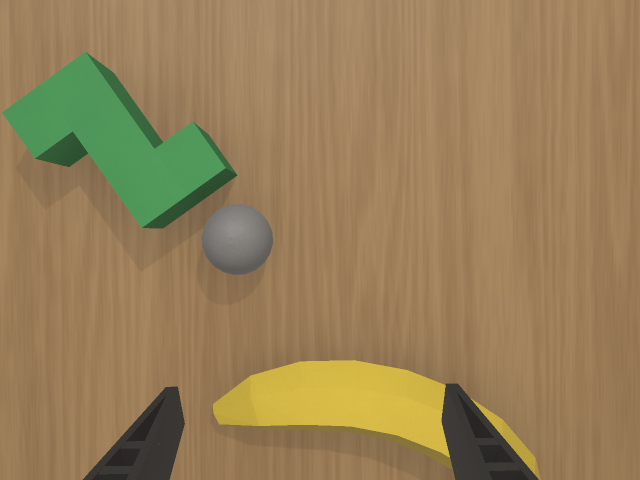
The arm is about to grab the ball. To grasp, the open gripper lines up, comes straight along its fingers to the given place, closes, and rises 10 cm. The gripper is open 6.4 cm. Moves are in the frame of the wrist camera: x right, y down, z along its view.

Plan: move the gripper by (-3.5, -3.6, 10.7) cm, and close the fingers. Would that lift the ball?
Yes

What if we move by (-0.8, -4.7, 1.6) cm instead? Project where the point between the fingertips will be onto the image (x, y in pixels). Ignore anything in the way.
(284, 215)

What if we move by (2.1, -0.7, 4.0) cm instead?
(378, 340)

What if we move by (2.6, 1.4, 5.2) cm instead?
(389, 393)

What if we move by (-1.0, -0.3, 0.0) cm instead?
(269, 390)

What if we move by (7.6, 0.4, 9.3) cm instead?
(492, 341)

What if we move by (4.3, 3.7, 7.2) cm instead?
(424, 438)

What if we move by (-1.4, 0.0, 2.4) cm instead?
(264, 376)
